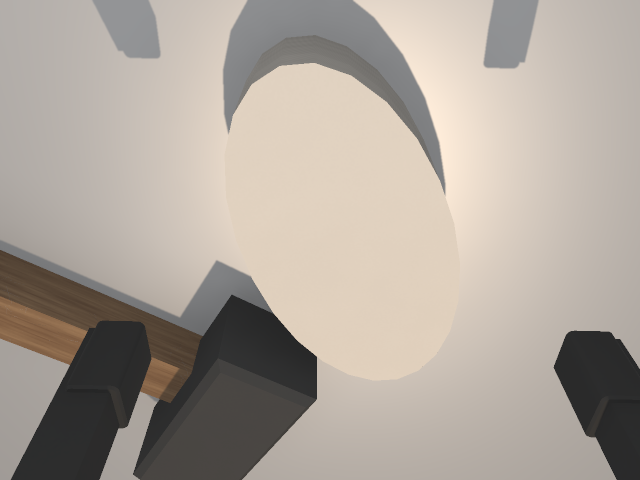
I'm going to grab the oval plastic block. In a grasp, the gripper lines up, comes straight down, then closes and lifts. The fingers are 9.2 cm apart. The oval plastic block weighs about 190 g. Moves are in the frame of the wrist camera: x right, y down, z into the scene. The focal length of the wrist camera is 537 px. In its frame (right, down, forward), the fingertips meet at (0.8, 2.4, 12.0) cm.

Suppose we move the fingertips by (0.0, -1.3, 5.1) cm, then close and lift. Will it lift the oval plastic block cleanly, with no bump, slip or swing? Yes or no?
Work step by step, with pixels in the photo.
Open fingertips: (198, 268) and (486, 275)
Their height above the table: 3.8 cm
Way in: clear.
Between the pads: nothing. They close 0.7 cm short of it.
Answer: No

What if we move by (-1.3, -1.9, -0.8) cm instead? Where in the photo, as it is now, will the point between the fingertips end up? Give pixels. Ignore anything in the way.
(293, 261)

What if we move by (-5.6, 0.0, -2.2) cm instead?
(58, 368)
